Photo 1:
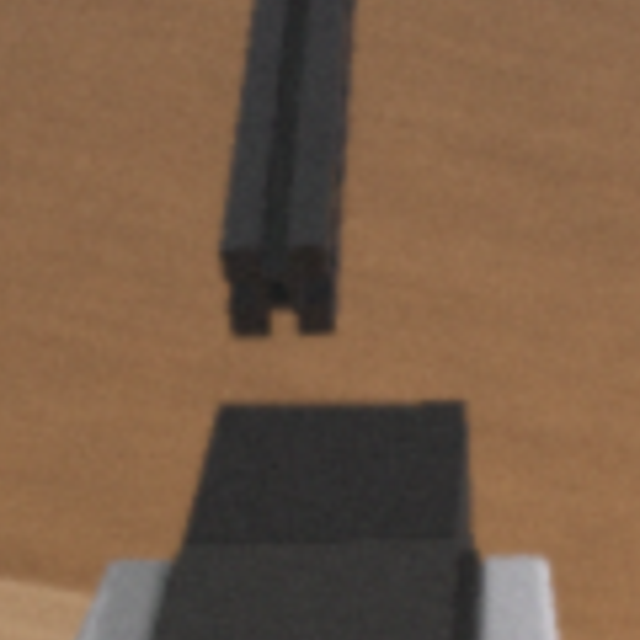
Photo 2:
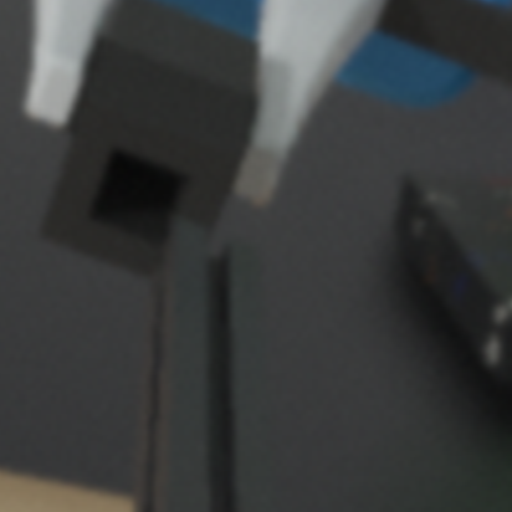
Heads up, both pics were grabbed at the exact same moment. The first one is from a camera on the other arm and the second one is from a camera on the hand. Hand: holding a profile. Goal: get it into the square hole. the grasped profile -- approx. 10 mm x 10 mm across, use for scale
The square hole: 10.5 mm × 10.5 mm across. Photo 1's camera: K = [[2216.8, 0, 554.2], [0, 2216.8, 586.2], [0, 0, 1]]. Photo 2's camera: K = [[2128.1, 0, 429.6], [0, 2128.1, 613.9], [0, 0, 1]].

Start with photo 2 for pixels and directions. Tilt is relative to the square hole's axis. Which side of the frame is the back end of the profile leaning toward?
Right
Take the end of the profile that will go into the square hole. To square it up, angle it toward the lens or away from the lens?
Toward the lens
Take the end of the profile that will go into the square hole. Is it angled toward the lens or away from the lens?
Away from the lens
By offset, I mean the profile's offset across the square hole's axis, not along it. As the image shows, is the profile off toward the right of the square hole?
Yes
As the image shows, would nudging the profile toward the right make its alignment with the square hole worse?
Yes
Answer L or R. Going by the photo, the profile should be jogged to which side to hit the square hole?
L
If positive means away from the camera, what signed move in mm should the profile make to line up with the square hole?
+5.2 mm
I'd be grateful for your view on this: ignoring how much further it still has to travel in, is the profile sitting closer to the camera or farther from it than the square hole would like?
closer
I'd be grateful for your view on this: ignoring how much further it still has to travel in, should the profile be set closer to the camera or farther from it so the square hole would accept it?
farther
